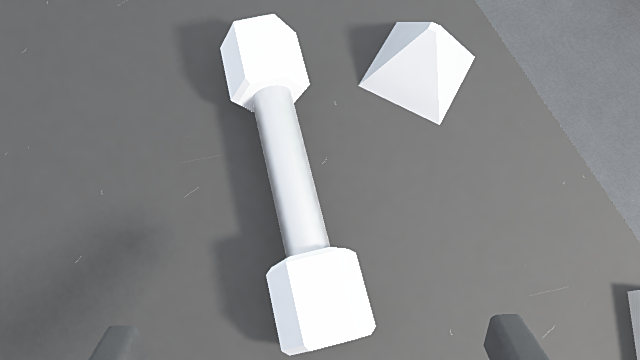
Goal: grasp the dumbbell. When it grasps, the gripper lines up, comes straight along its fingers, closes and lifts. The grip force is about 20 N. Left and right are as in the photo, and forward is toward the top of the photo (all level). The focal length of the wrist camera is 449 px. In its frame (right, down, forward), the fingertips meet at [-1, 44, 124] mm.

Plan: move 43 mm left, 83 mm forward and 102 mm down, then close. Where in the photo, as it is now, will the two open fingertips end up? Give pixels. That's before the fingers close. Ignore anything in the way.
[151, 181] and [324, 176]

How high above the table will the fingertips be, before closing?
25 mm

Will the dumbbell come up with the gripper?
Yes

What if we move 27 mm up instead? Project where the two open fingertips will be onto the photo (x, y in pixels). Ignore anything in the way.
[98, 343] and [529, 330]

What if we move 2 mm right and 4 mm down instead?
[155, 342] and [488, 332]

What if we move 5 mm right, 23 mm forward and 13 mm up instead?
[155, 249] and [510, 239]

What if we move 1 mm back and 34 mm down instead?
[178, 343] and [451, 335]

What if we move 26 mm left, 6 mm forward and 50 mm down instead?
[124, 324] and [371, 317]

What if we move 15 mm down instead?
[160, 342] and [469, 333]

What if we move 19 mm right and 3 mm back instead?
[212, 354] and [557, 344]
